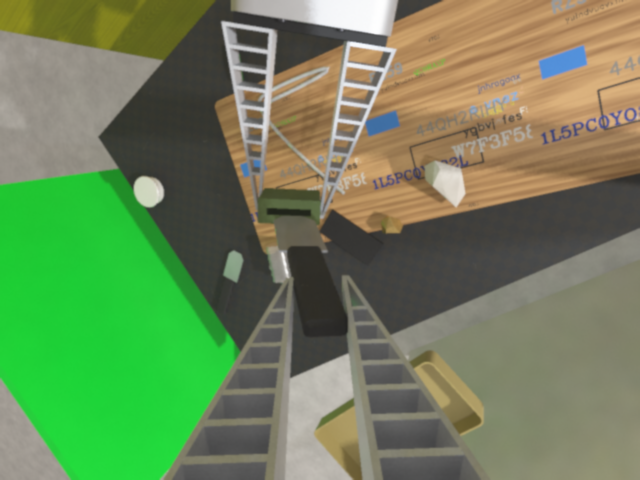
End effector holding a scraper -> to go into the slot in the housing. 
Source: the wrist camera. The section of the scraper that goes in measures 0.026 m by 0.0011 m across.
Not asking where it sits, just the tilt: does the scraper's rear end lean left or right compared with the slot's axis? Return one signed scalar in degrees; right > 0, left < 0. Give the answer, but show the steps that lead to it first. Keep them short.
Tip at (292, 216)
50 mm back along its center line: (303, 251)
If it were straight, that would be at (288, 241)
The difference has a component of 14.9 px right
At about 1.89 px/mm, that's 14.9 / 1.89 = 7.9 mm
Its rear end leans asin(7.9 / 50) = 9° that way, so its tip points left
So: 9

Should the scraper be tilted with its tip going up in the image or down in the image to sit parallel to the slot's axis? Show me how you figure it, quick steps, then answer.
Tip at (292, 216)
50 mm back along its center line: (303, 251)
If it were straight, that would be at (288, 241)
The difference has a component of 11.4 px down in the image
At about 1.79 px/mm, that's 11.4 / 1.79 = 6.4 mm
Its rear end leans asin(6.4 / 50) = 7° that way, so its tip points up in the image
So: Down

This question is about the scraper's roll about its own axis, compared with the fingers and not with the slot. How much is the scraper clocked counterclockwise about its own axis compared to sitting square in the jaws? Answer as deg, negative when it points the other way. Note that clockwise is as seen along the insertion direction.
-6

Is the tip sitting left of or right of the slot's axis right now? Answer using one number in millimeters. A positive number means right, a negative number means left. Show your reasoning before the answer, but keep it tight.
Tip at (292, 216), slot at (288, 212)
Gap along the axis ≈ 10.4 mm
Pushed straight in, it lands at (293, 212)
Its miss has a component of 4.8 px right
Scale that way ≈ 1.49 px/mm
Offset = 4.8 / 1.49 = 3.2 mm
So: 3.2

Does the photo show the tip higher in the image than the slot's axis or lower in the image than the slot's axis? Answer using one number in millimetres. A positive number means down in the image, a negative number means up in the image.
0.2

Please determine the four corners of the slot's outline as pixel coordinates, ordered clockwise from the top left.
(266, 207), (311, 209), (311, 216), (266, 214)

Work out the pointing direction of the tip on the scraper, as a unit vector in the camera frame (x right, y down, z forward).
[-0.17, -0.43, 0.89]

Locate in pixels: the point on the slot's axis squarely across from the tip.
(288, 216)

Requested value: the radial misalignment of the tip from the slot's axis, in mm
3.2 mm
